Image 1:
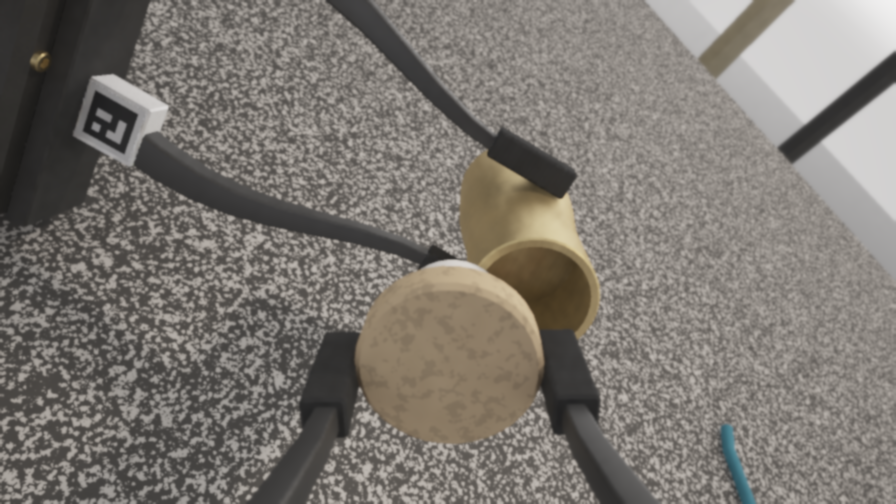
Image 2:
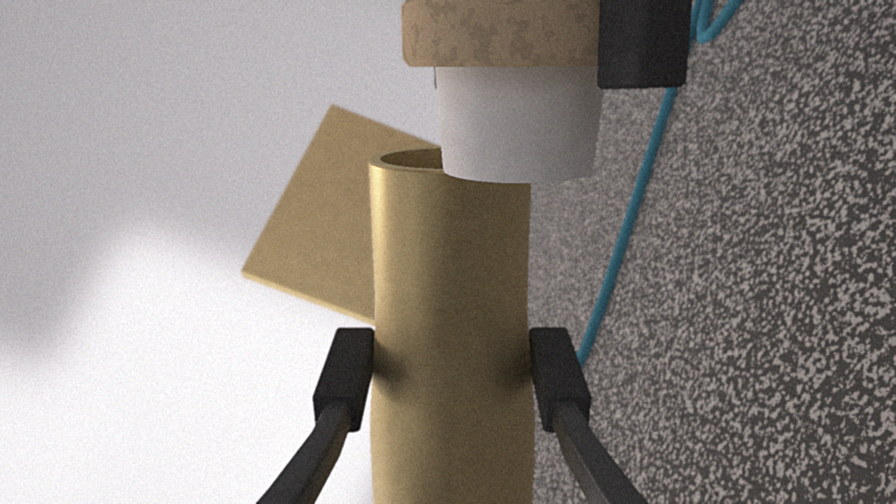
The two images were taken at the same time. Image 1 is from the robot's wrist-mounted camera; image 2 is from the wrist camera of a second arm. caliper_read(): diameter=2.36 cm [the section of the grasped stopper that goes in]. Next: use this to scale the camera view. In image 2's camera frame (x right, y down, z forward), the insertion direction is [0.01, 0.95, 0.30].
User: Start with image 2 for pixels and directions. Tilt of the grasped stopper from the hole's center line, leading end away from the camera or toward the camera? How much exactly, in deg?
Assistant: 0°
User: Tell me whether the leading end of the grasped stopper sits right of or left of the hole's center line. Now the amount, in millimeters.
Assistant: right, 10.6 mm
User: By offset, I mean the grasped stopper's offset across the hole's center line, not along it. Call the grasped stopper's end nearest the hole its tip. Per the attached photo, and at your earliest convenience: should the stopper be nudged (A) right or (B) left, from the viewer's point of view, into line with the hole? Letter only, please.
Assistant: B
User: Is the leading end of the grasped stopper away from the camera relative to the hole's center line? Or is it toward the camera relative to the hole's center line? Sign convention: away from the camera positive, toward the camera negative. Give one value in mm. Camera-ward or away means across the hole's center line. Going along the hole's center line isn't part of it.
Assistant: -13.0
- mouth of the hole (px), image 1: (533,300)
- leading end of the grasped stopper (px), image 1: (452,308)
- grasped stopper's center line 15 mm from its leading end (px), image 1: (450,345)
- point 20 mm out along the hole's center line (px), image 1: (543,351)
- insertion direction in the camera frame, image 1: [0.03, -0.38, 0.92]
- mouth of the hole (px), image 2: (450,157)
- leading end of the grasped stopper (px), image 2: (517,169)
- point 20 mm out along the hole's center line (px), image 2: (449,32)
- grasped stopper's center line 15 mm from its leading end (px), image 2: (519,63)
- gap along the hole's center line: 0.2 mm
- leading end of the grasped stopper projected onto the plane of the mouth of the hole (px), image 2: (517,170)
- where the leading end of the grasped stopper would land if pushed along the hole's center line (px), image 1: (452,308)
